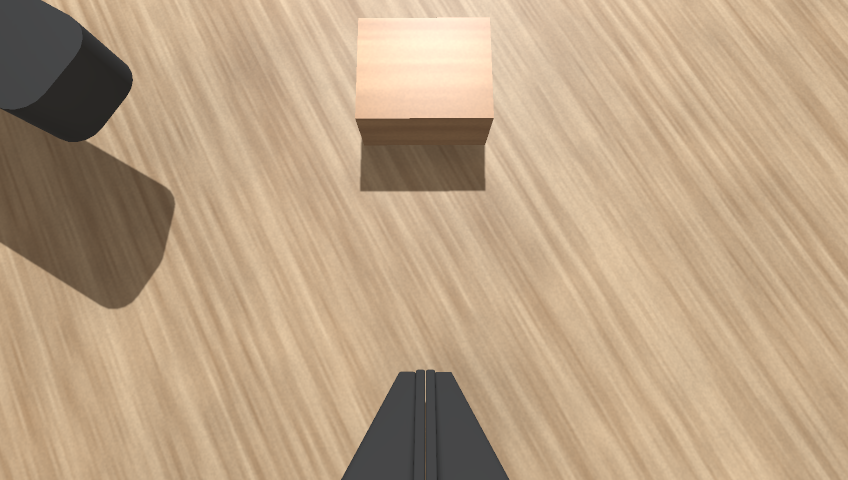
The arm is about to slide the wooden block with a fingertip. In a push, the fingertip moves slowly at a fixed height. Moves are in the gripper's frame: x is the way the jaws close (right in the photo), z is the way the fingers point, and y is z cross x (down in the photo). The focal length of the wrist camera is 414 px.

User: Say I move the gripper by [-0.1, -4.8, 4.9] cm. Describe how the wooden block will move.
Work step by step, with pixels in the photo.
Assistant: The push goes from [425, 386] to [421, 123].
In the photo, it goes mostly up.
The center of mass is at [424, 84]. Projected to the push's height, it's at [424, 90].
The push's line passes through the center of mass.
Pushing up, through the center of mass, slides it with almost no turn.
Answer: It slides along with almost no turn.
